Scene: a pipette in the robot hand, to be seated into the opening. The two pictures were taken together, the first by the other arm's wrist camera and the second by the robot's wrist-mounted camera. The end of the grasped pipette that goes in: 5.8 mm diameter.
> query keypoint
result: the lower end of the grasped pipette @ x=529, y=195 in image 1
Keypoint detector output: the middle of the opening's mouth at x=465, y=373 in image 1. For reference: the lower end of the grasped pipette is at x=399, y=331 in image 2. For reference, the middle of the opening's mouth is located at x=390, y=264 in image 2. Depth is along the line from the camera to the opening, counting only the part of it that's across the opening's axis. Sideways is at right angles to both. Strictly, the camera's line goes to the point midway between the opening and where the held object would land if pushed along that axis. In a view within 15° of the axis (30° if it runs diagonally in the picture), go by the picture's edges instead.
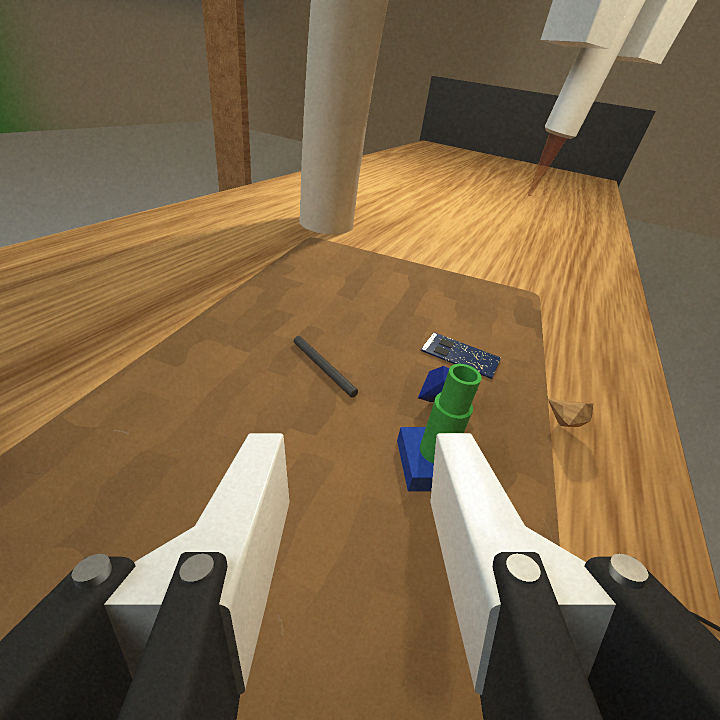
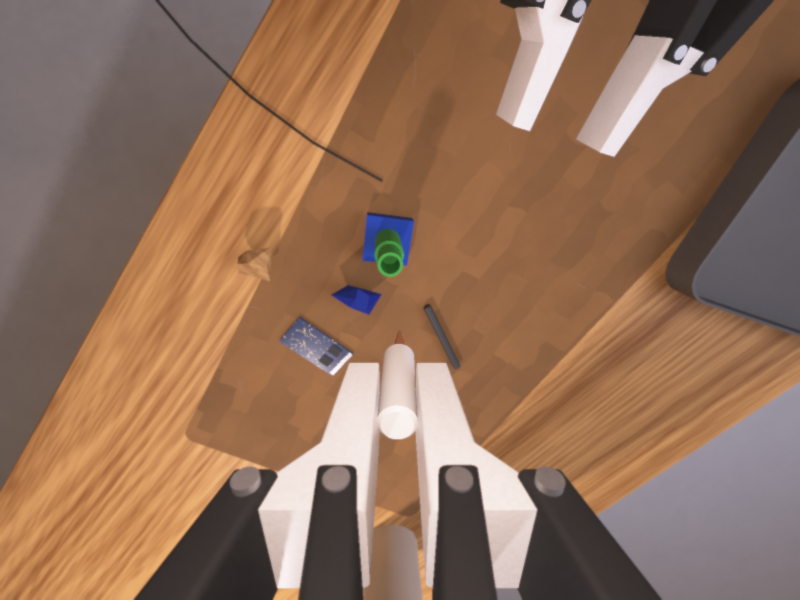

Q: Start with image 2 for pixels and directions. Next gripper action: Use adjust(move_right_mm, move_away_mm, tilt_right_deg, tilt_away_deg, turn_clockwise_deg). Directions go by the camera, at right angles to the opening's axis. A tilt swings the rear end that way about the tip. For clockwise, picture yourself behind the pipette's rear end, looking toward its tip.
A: adjust(-0.7, -0.3, 4, 5, 0)
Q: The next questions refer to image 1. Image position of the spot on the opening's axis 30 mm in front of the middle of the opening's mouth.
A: x=484, y=321
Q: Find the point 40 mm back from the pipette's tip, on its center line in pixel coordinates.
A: x=595, y=58
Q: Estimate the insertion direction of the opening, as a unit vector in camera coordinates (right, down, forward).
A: [-0.12, 0.79, 0.60]
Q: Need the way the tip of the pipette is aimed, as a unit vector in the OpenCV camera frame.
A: [-0.21, 0.74, 0.64]
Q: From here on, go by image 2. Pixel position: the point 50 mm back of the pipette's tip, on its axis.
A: x=397, y=413
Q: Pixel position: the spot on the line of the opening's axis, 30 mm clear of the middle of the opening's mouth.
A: x=392, y=282
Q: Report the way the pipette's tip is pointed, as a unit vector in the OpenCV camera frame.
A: [0.02, -0.34, 0.94]
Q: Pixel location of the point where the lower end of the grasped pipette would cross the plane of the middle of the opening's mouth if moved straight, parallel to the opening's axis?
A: x=391, y=265
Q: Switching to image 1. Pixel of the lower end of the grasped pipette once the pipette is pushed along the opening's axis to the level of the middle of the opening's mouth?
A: x=463, y=373
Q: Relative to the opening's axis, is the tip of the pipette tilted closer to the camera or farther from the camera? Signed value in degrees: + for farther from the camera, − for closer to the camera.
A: 1
